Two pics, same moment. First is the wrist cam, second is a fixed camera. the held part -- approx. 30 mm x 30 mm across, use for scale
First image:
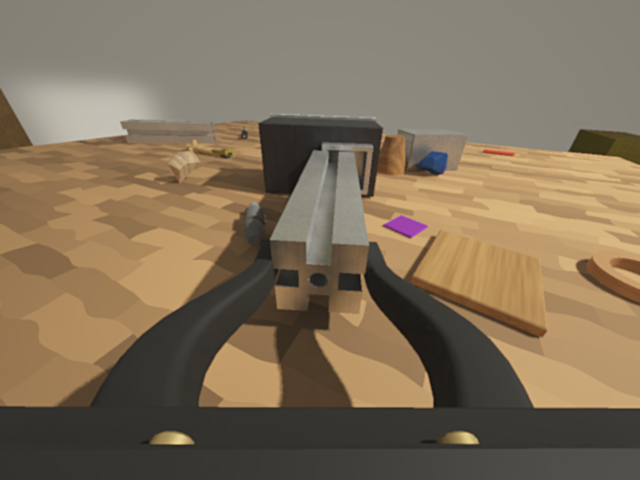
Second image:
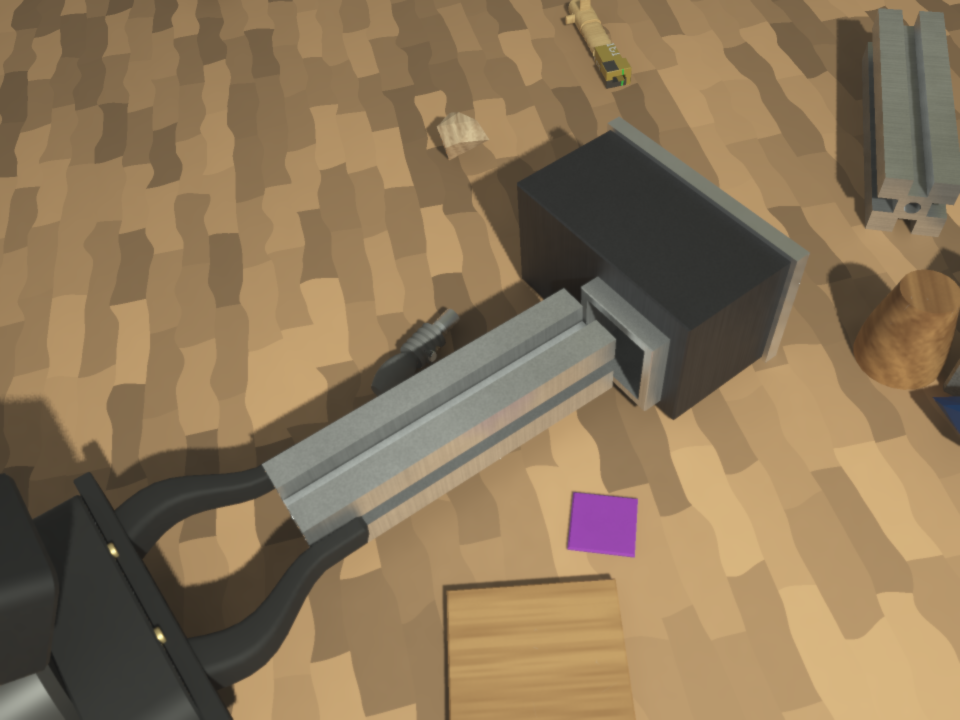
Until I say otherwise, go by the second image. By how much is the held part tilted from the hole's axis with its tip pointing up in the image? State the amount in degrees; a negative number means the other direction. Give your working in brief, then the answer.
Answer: Tip at (588, 338)
50 mm back along its center line: (478, 405)
If it were straight, that would be at (481, 408)
The difference has a component of 4.2 px up in the image
At about 2.8 px/mm, that's 4.2 / 2.8 = 1.5 mm
Its rear end leans asin(1.5 / 50) = 2° that way, so its tip points down in the image
Final answer: -2

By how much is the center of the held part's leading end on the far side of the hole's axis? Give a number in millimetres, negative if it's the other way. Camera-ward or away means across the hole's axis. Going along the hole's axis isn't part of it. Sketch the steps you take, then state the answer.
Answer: The second image: tip at (588, 338), hole at (613, 350)
The first image: tip at (332, 171), hole at (345, 170)
Let g be the gap along the axis, d the offset away from the second image's camera, and s the offset downward in the second image
s ≈ -8.8 mm
In the second image it looks 5.0 mm out along the axis: 0.91 g + 0.42 d + 0.01 s = 5.0
In the first image it looks -9.9 mm across the axis (right is positive): -0.66 d + 0.75 s = -9.9
Solving: g = 3.3 mm, d = 5.0 mm
Final answer: 5.0

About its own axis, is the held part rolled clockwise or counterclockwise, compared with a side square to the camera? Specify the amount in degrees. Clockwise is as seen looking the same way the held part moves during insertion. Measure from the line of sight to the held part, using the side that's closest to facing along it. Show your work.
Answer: Across its tip, its midline runs from (564, 313) to (614, 364)
Square to the camera, that would run from (567, 304) to (609, 372)
So it's rolled about 30° counterclockwise
Final answer: counterclockwise, 30 degrees

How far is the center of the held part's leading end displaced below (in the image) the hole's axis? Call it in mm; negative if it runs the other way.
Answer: -8.8

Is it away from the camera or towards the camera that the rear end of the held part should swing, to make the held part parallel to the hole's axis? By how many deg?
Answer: towards, 1 degree

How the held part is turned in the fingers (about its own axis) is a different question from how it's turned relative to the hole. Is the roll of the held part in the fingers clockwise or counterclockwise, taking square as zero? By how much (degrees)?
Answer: 0 degrees
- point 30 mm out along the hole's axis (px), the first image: (347, 183)
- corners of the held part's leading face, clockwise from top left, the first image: (313, 150), (354, 152), (350, 191), (313, 189)
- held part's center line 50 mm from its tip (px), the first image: (329, 196)
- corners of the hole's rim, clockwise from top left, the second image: (587, 299), (644, 351), (638, 400), (585, 349)
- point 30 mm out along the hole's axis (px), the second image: (549, 392)
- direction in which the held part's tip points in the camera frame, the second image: [0.83, -0.49, 0.28]
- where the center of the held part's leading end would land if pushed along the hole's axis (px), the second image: (595, 333)
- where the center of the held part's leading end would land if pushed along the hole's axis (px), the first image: (332, 170)

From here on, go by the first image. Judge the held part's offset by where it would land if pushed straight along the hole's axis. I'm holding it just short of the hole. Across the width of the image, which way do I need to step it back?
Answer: To the right.
